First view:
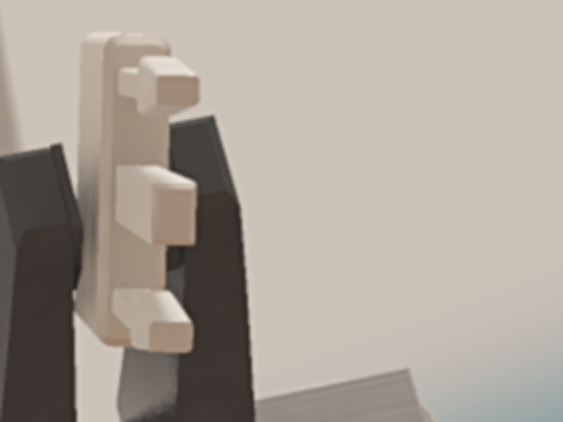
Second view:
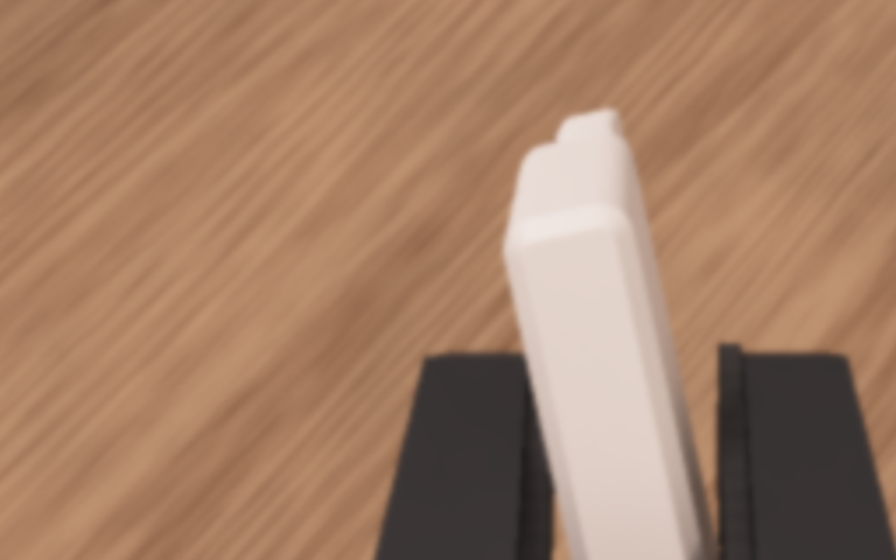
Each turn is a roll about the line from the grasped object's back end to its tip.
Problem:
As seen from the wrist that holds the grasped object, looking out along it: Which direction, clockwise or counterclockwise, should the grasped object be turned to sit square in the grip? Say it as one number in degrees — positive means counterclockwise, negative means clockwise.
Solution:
-12
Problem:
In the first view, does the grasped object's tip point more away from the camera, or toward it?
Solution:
toward
